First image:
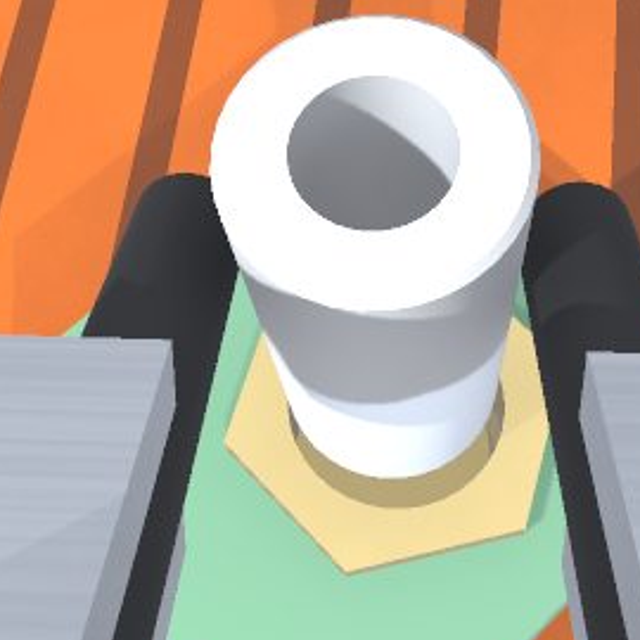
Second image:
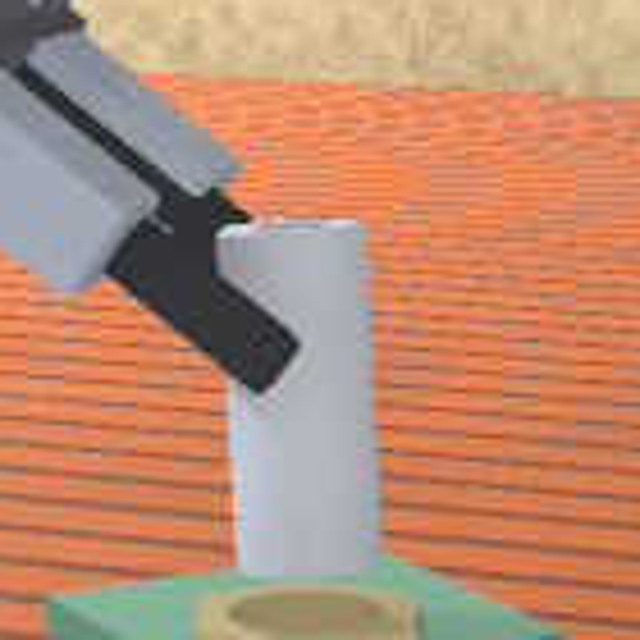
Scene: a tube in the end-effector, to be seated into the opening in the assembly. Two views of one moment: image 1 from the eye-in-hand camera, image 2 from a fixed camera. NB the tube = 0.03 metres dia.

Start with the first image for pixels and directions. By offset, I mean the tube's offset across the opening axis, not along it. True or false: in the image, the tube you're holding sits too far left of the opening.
True
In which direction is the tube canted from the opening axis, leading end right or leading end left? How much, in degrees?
2° right
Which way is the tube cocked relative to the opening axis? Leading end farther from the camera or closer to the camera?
farther
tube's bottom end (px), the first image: (391, 373)
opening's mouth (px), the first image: (395, 402)
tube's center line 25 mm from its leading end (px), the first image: (386, 315)
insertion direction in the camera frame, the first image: [0.03, 0.43, 0.90]
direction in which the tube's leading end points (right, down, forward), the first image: [0.07, 0.37, 0.93]
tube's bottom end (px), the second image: (310, 562)
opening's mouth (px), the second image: (306, 612)
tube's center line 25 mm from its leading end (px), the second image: (303, 443)
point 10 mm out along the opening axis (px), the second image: (306, 565)
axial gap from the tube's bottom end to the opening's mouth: 10.6 mm
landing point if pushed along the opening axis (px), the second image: (310, 611)
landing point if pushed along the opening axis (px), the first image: (389, 398)
